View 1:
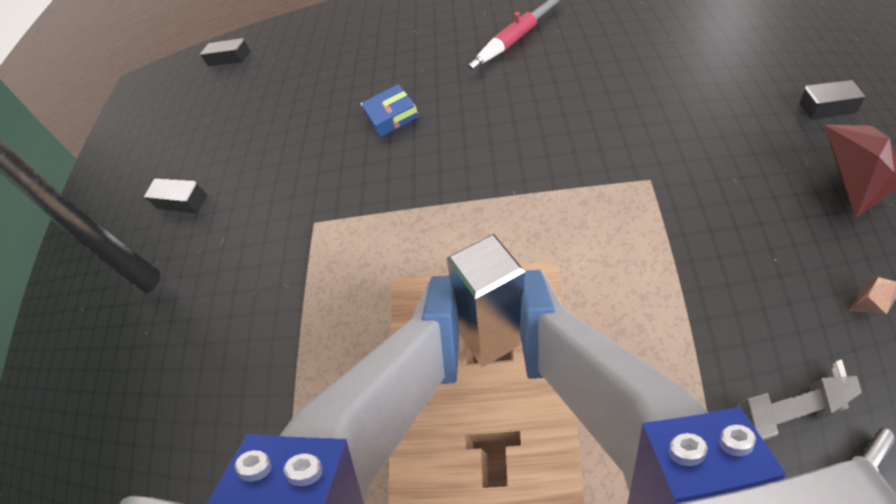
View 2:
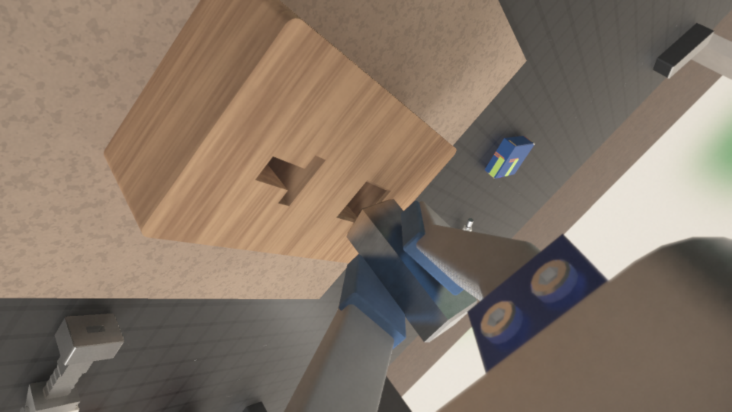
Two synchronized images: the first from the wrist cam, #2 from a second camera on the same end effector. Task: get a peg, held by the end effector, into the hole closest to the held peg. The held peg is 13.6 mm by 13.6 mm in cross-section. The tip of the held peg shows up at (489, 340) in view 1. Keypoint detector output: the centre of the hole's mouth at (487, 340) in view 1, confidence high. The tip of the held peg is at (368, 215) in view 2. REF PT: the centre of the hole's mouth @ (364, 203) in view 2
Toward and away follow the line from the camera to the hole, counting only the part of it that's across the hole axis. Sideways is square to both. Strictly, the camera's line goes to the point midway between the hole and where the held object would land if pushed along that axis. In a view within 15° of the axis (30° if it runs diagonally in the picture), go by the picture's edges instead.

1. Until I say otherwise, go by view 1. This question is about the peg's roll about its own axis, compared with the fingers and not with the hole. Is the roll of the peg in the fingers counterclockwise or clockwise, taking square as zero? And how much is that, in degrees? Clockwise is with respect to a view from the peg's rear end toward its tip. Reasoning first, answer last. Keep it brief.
Across its tip, its midline runs from (472, 350) to (506, 331)
Square in the fingers, that would run from (470, 341) to (509, 339)
So it's rolled about 29° counterclockwise
=> 29° counterclockwise
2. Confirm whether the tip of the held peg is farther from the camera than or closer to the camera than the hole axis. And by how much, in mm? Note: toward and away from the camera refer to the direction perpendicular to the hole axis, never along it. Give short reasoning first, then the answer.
View 1: tip at (489, 340), hole at (487, 340)
View 2: tip at (368, 215), hole at (364, 203)
Let g be the gap along the axis, d the offset away from view 1's camera, and s the offset to the right in view 1
s ≈ 0.6 mm
In view 1 it looks -0.2 mm out along the axis: 0.35 g + 0.94 d - 0.01 s = -0.2
In view 2 it looks 3.7 mm out along the axis: 0.87 g + 0.43 d + 0.25 s = 3.7
Solving: g = 5.1 mm, d = -2.1 mm
=> 2.1 mm closer
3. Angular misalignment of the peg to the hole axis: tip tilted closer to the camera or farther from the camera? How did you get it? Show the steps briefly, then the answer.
If it were straight, the peg would be seen about 20° from end-on
It's seen about 26° from end-on
Its rear end leans 26 - 20 = 6° farther from the camera, so its tip points closer to the camera
=> closer
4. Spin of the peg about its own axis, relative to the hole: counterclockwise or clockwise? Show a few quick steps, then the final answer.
Across its tip, its midline runs from (472, 350) to (506, 331)
Matched to the hole, that would run from (470, 341) to (509, 339)
So it's rolled about 29° counterclockwise
=> counterclockwise
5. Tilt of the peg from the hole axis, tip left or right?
left
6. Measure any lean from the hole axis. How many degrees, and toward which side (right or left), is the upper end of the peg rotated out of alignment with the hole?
7° to the right
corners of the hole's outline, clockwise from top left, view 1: (465, 322), (507, 318), (511, 359), (466, 363)
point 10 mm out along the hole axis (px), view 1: (483, 329)
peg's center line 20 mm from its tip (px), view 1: (487, 307)
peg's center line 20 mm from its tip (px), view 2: (406, 265)
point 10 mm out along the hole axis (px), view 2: (382, 224)
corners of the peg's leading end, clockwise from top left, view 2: (361, 208), (389, 199), (374, 222), (347, 232)
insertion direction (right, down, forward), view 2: [-0.58, -0.65, 0.50]
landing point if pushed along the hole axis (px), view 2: (359, 205)
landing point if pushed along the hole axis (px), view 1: (491, 346)
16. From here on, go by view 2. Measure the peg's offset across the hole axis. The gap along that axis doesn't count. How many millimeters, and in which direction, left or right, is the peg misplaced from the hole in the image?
1.6 mm, left
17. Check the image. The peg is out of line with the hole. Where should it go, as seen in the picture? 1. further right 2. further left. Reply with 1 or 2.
1
